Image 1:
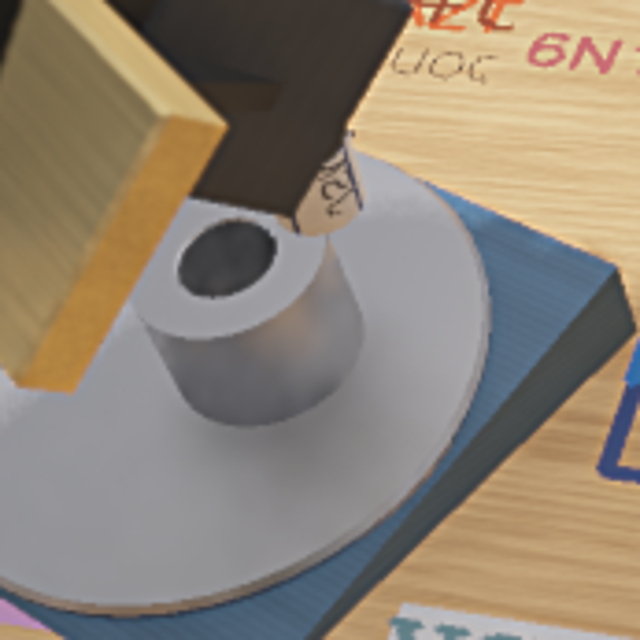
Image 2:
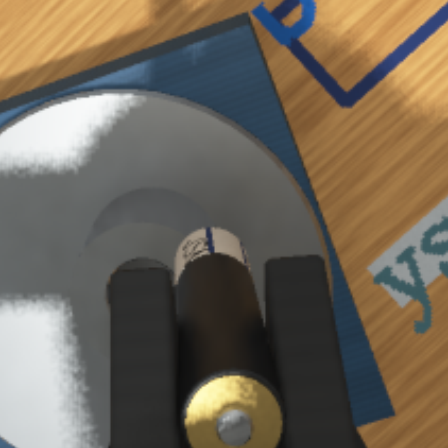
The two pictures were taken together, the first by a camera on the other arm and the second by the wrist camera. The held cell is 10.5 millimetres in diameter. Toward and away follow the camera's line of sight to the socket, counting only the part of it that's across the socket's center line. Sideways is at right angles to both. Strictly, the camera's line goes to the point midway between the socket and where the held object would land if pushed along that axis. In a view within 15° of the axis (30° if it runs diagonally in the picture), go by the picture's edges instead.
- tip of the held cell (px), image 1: (319, 201)
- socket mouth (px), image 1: (225, 257)
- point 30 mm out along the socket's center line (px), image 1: (137, 75)
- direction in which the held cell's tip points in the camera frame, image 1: [0.09, 0.62, 0.78]
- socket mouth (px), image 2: (143, 296)
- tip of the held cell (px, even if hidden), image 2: (211, 262)
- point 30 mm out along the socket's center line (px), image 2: (118, 399)
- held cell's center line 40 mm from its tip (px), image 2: (231, 402)
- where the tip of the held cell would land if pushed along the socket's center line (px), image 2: (214, 234)
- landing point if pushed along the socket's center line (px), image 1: (346, 265)
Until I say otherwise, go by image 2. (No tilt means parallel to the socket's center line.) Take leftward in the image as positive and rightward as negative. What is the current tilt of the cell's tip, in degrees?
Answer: 5°
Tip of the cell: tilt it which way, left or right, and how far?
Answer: 5° to the right
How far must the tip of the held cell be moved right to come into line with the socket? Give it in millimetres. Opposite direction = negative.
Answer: -9.1
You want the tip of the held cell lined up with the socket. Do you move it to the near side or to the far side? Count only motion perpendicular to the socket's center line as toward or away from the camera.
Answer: far side
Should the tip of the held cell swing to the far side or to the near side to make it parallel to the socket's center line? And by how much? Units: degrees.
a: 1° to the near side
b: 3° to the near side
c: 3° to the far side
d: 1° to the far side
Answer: b
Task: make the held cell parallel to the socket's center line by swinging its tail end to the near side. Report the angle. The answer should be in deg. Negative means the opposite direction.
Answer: -3
